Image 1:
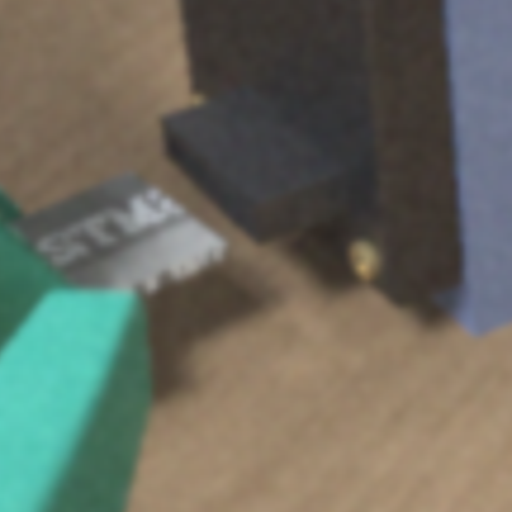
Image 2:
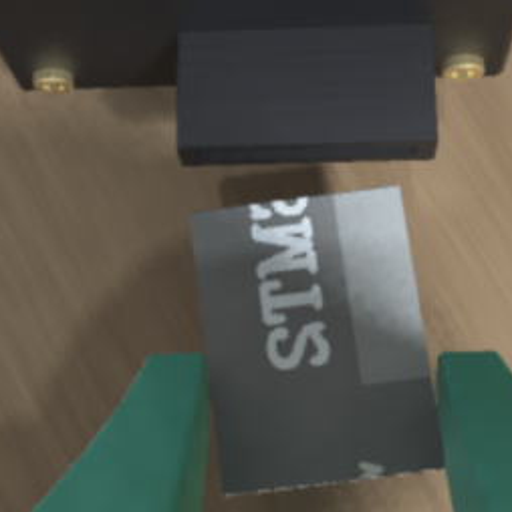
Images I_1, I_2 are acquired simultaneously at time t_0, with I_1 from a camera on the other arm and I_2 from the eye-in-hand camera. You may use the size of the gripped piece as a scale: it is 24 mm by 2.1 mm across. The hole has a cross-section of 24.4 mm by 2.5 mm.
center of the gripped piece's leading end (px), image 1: (177, 211)
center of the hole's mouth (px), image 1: (207, 179)
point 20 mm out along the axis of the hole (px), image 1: (71, 228)
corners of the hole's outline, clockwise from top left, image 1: (167, 135), (247, 210), (249, 226), (169, 150)
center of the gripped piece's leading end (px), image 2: (293, 200)
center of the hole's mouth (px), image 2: (306, 153)
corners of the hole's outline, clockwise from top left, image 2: (197, 153), (417, 147), (415, 154), (199, 160)
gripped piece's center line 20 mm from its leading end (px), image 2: (318, 372)
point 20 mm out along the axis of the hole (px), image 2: (310, 328)
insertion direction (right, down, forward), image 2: [0.01, -0.95, 0.30]
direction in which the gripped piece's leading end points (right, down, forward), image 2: [-0.11, -0.95, 0.30]
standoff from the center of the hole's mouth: 4.2 mm
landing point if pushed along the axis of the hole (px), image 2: (293, 165)
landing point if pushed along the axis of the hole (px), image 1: (205, 201)
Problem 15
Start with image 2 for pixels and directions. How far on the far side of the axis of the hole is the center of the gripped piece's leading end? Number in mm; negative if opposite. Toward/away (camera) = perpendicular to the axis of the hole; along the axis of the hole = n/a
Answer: +4.3
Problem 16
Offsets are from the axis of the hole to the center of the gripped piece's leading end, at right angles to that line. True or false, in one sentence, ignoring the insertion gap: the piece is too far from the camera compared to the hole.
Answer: True, it is too far from the camera.
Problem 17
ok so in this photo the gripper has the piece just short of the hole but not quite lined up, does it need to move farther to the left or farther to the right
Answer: farther to the right
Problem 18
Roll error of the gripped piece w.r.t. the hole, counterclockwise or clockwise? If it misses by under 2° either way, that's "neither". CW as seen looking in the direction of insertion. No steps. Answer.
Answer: neither
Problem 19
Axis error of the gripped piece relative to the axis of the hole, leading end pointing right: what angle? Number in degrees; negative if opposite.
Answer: -7
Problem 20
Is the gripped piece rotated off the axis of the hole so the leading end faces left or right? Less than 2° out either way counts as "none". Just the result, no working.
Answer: left
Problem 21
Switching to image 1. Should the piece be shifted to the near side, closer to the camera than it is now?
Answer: Yes
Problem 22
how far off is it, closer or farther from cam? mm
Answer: farther, 3.7 mm
